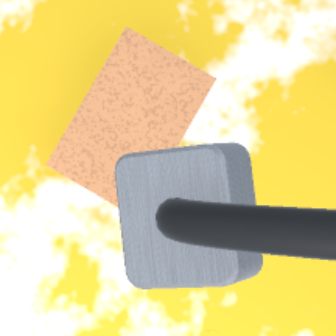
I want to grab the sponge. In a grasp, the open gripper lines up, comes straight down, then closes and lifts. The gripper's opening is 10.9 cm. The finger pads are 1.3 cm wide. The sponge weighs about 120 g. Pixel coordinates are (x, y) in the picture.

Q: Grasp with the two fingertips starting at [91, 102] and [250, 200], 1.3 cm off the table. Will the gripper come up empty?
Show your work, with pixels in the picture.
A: Way in: a finger hits the sponge at [86, 108].
Answer: Yes.
